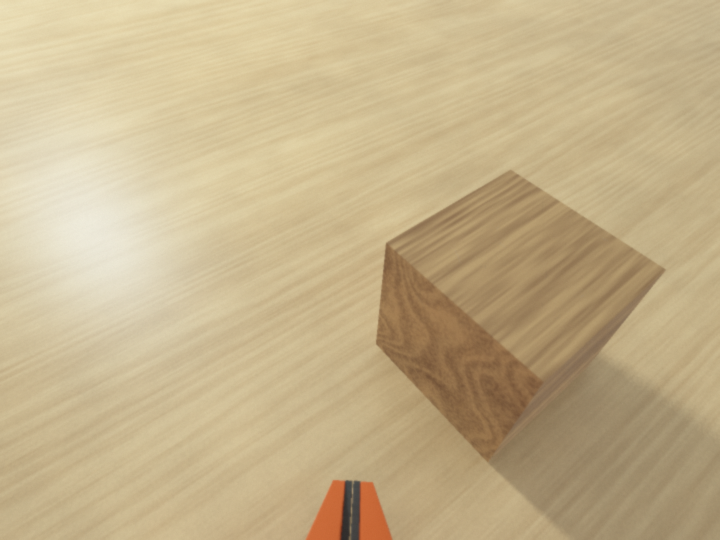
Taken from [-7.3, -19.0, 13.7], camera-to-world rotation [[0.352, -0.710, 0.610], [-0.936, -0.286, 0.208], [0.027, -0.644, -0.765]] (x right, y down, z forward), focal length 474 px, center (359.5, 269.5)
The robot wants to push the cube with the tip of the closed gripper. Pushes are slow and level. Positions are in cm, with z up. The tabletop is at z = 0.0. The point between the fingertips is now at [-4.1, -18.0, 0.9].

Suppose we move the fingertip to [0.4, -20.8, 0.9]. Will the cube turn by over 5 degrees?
Yes
